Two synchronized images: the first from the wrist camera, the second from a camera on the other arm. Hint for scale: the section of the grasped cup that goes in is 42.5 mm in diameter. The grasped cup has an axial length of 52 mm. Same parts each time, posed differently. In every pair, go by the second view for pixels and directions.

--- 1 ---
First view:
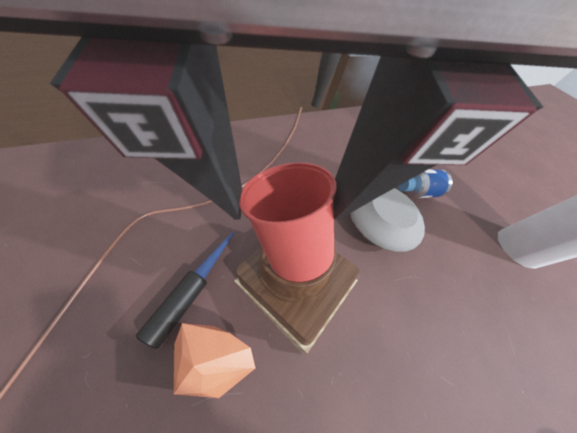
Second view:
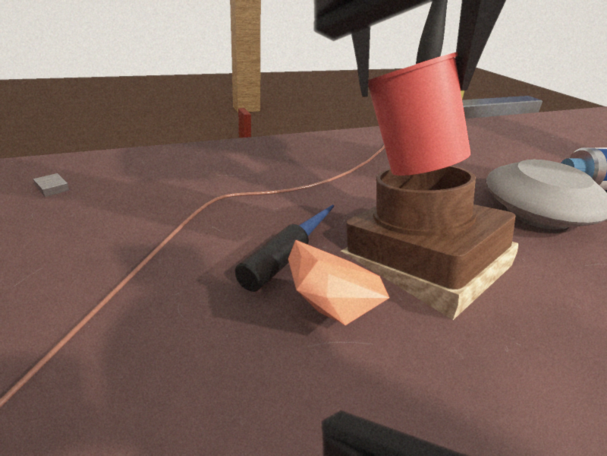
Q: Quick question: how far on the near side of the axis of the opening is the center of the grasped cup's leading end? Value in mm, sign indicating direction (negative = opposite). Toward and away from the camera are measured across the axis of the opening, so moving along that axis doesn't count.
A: 8.7

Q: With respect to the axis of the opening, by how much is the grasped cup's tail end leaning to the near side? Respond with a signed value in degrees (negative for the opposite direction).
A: -4

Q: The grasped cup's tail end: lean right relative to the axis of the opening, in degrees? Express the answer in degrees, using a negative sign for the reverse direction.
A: -14

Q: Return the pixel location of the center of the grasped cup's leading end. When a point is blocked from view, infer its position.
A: (429, 162)

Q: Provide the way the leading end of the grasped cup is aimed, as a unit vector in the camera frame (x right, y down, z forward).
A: [0.29, 0.92, 0.27]

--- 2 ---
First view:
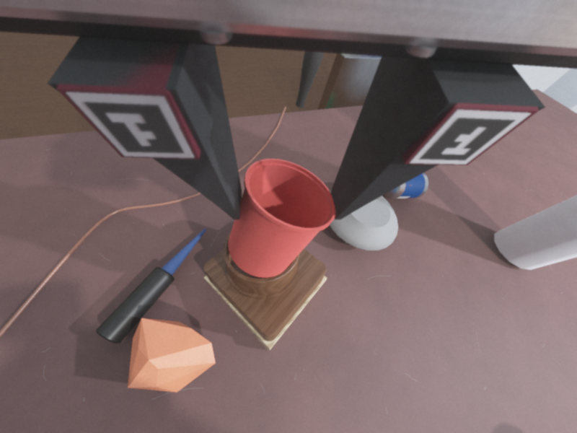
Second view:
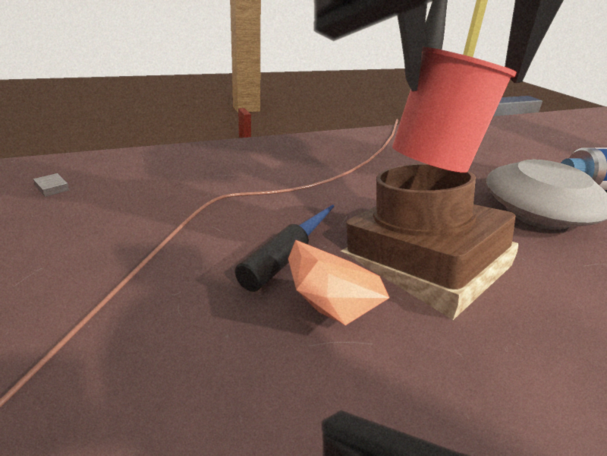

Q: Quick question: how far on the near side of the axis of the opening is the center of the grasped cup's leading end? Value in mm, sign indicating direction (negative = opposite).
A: 9.0

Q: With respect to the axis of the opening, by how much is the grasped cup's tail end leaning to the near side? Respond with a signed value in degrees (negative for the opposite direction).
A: -6

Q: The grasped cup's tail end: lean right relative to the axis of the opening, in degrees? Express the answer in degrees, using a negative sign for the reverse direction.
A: 19

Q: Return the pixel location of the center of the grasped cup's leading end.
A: (429, 158)

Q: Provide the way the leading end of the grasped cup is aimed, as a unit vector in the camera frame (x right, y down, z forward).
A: [-0.25, 0.89, 0.38]

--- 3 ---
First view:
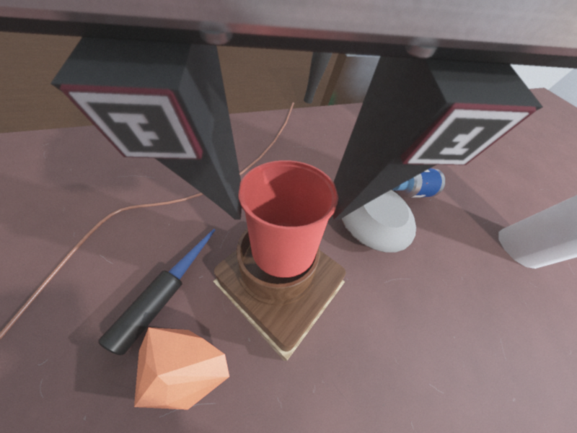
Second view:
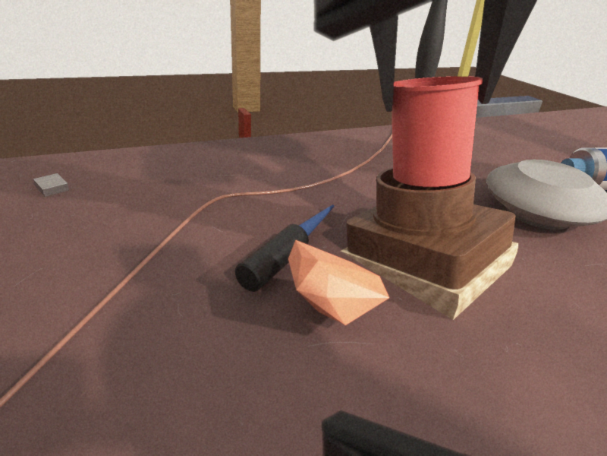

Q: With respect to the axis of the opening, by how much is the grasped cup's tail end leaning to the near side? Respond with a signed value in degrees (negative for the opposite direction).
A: 0

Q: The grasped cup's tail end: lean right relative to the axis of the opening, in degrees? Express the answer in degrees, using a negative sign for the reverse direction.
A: 0

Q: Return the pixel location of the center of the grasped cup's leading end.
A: (430, 175)

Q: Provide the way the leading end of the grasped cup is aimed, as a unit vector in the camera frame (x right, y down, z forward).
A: [0.08, 0.91, 0.40]
